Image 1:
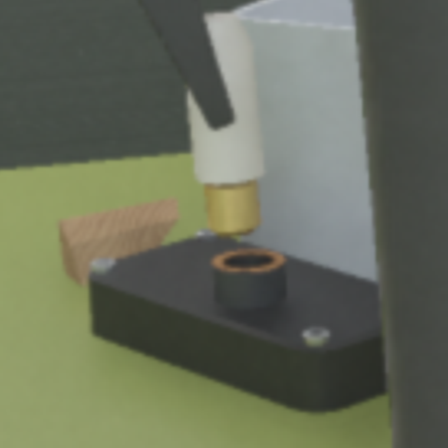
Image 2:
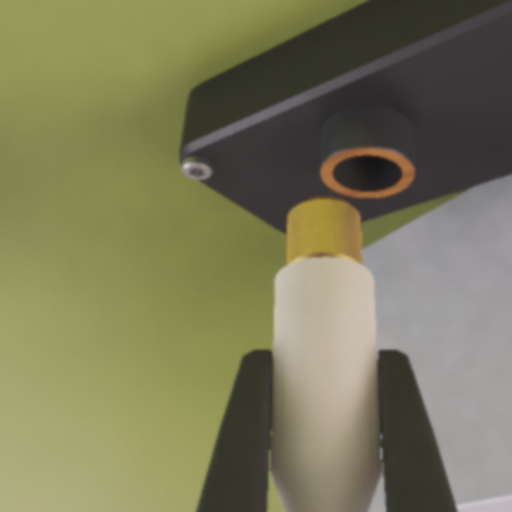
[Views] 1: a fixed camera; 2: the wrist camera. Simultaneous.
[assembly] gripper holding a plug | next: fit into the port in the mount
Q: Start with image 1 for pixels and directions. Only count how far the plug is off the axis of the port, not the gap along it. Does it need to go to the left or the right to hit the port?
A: right
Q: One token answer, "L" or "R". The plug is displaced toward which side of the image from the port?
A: L
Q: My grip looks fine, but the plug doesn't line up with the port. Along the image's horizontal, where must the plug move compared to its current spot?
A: To the right of it.
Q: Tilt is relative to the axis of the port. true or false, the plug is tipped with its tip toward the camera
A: true
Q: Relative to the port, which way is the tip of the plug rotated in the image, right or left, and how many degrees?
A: Right, 3 degrees
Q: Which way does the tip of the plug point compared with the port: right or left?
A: Right
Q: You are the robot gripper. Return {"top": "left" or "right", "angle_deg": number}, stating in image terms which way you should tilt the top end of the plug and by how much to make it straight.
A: {"top": "right", "angle_deg": 3}
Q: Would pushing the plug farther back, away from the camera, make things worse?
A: No
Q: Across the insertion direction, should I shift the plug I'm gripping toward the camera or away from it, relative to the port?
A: I should shift it away from the camera.
